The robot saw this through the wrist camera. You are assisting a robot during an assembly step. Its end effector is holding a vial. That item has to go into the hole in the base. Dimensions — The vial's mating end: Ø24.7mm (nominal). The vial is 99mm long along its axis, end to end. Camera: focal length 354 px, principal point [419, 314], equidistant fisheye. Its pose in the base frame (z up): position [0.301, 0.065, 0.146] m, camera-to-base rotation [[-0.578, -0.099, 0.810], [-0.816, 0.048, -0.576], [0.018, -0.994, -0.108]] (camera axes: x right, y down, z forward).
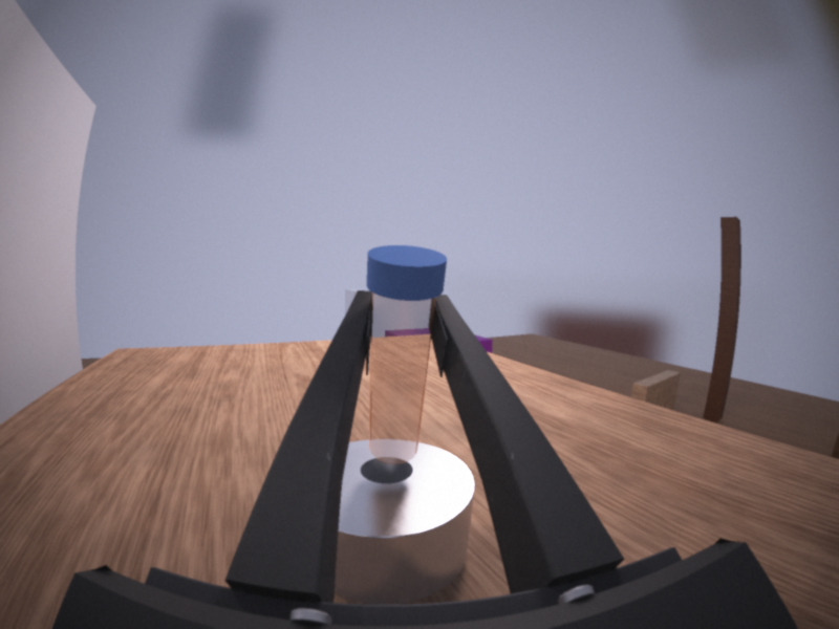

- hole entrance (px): [386, 469]
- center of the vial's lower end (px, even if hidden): [393, 447]
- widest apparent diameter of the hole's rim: 53 px
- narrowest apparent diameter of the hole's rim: 27 px
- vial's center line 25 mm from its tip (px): [395, 411]
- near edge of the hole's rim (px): [386, 483]
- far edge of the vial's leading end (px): [393, 433]
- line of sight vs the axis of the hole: 59 deg
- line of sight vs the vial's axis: 44 deg
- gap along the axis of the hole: 13.3 mm
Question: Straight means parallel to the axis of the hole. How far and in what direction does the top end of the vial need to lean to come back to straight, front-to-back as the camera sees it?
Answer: 18° away from the camera
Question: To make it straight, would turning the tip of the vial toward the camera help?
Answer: Yes
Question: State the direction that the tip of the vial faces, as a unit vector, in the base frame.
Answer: [0.30, -0.12, -0.95]
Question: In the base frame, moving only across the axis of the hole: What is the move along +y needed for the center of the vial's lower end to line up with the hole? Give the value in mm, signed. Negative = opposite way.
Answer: 3.1
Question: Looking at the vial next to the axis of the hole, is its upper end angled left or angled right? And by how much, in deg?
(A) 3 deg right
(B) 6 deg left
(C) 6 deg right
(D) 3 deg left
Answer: A
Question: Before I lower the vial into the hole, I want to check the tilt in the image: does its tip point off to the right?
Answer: No
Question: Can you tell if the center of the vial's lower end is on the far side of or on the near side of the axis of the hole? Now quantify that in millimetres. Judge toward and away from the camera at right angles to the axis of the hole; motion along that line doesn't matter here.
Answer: 0.0 mm
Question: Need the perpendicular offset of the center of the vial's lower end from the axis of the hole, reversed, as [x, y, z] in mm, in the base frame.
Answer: [1.8, 3.1, 0.0]
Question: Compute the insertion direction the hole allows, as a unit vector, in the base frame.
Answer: [0.00, 0.00, -1.00]
